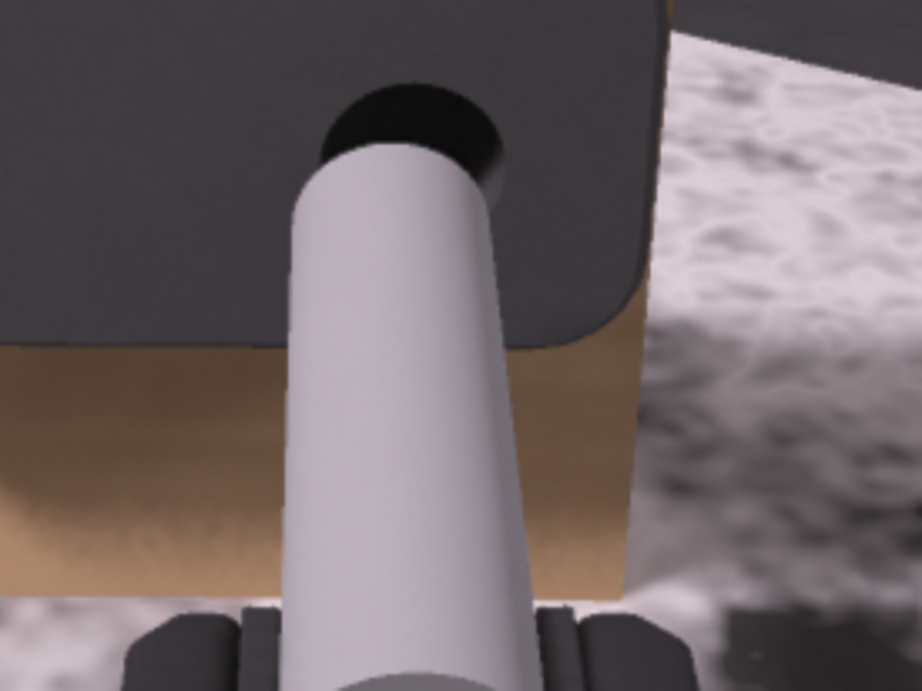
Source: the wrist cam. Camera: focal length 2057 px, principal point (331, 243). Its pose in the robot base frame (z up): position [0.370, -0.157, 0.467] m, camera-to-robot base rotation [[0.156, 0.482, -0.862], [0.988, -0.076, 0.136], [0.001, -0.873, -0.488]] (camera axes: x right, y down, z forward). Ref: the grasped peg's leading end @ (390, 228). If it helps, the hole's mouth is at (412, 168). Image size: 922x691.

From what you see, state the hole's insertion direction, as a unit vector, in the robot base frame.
[-0.99, 0.17, 0.00]
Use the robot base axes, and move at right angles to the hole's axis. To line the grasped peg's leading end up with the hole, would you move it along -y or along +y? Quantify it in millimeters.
+y, 1.5 mm
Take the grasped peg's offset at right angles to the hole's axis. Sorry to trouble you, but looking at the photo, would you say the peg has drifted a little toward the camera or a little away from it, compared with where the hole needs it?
toward
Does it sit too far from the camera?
No.
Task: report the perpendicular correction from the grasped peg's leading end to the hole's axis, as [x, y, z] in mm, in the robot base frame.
[0.3, 1.5, -0.7]
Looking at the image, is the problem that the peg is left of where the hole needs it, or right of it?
It's left of it.
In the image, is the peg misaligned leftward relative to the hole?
Yes
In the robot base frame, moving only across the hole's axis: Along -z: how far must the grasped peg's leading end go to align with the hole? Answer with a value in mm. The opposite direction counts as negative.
0.7
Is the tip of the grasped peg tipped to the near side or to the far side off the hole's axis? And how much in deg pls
near side, 4 deg
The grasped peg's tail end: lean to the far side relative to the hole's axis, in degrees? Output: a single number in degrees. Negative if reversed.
4
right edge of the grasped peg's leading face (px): (488, 224)
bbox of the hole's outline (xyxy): [319, 83, 505, 248]
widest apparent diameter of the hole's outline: 187 px
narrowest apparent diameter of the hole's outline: 165 px
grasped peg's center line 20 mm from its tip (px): (400, 445)
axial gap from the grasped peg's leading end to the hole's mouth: 9.1 mm
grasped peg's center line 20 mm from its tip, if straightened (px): (395, 420)
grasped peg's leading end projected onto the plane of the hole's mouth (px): (388, 157)
